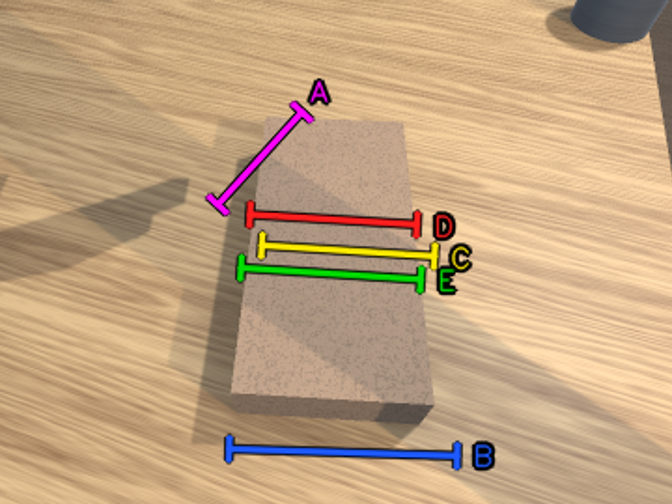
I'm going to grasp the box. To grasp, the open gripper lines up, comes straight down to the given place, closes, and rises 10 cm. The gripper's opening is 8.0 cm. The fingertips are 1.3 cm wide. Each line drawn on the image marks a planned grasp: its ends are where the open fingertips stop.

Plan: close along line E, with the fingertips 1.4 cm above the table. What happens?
It's held firmly, and lifts cleanly.
